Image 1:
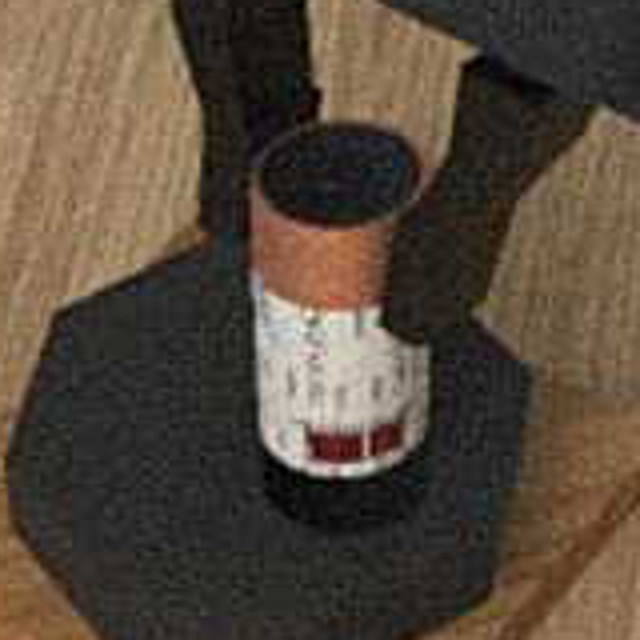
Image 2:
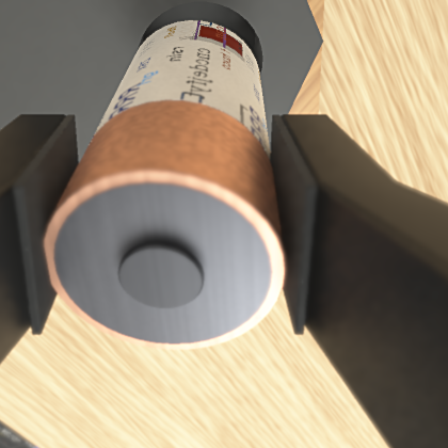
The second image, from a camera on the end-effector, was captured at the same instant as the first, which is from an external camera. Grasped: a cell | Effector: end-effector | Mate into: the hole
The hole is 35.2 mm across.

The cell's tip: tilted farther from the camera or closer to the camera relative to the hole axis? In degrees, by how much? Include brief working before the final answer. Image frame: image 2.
Tip at (194, 82)
50 mm back along its center line: (171, 216)
If it were straight, that would be at (195, 225)
The difference has a component of 8.3 px closer to the camera
At about 4.78 px/mm, that's 8.3 / 4.78 = 1.7 mm
Its rear end leans asin(1.7 / 50) = 2° that way, so its tip points farther from the camera
Final answer: 2° farther

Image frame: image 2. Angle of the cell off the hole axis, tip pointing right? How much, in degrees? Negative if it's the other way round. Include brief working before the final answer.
Tip at (194, 82)
50 mm back along its center line: (171, 216)
If it were straight, that would be at (195, 225)
The difference has a component of 23.8 px left
At about 6.36 px/mm, that's 23.8 / 6.36 = 3.7 mm
Its rear end leans asin(3.7 / 50) = 4° that way, so its tip points right
Final answer: 4
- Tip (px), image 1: (342, 419)
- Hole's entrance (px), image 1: (345, 469)
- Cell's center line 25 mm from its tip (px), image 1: (341, 323)
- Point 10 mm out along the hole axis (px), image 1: (346, 435)
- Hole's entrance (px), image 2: (199, 62)
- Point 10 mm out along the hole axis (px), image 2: (200, 78)
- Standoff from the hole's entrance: 13.2 mm
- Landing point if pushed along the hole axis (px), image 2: (194, 61)
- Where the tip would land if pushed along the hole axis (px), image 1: (340, 464)
